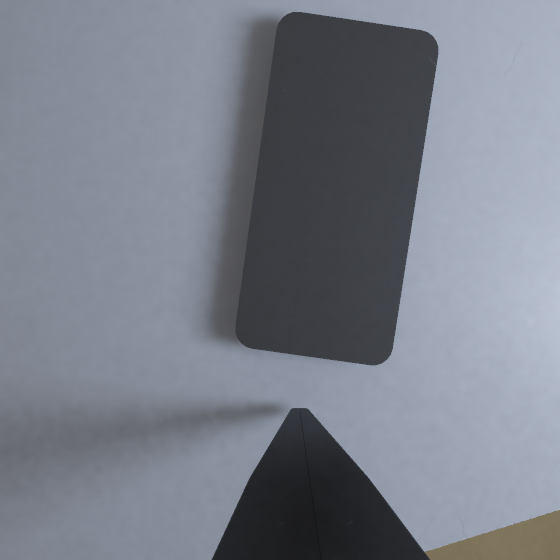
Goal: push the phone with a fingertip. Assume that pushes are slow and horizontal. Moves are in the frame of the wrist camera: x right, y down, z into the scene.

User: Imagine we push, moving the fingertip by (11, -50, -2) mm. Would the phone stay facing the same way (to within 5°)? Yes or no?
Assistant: Yes

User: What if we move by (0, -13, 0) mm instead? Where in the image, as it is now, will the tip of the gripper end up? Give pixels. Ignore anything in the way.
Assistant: (299, 383)

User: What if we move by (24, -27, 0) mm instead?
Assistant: (351, 352)

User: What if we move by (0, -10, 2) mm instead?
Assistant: (299, 388)
